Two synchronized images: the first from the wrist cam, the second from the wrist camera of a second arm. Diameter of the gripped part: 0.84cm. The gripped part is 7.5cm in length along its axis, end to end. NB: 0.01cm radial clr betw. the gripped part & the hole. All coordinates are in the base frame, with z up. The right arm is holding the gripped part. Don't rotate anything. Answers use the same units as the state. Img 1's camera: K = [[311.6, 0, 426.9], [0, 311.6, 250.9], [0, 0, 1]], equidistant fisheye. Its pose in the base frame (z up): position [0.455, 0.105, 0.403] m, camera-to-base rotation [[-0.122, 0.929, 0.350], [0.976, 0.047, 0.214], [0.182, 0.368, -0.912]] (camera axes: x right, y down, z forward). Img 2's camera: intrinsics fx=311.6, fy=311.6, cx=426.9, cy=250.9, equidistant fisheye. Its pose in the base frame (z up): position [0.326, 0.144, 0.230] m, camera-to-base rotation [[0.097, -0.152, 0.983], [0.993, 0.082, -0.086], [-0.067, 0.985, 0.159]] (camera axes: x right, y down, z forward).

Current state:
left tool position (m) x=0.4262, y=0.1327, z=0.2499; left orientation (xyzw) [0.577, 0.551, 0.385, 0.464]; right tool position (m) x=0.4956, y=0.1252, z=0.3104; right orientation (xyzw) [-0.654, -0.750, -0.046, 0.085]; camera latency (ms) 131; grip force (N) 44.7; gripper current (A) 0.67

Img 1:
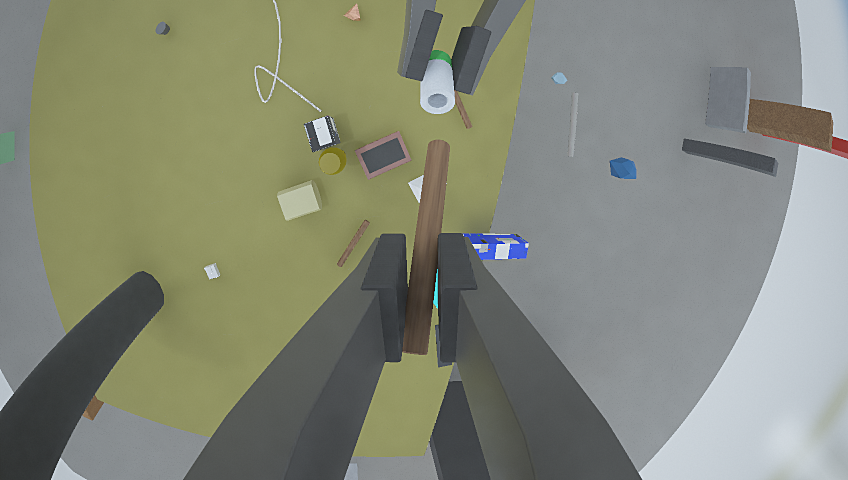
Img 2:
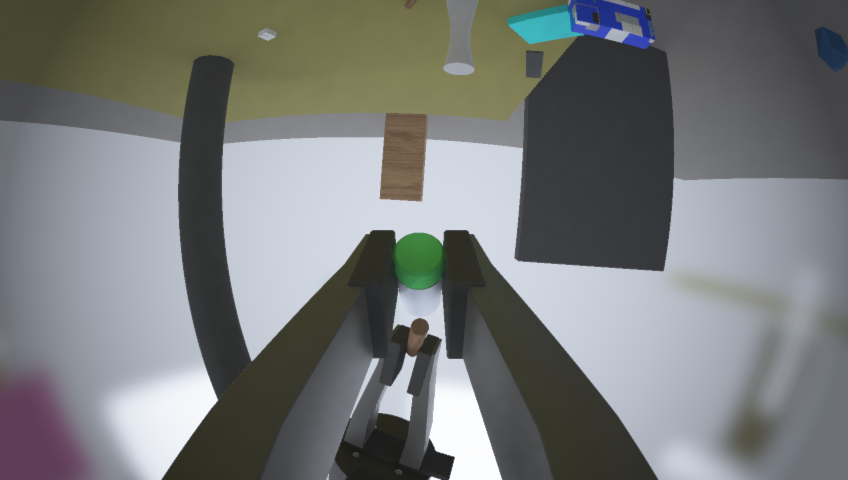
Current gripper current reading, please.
0.67 A
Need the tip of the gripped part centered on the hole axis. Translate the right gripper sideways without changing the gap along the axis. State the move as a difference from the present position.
x=0.0015, y=0.0006, z=-0.0016
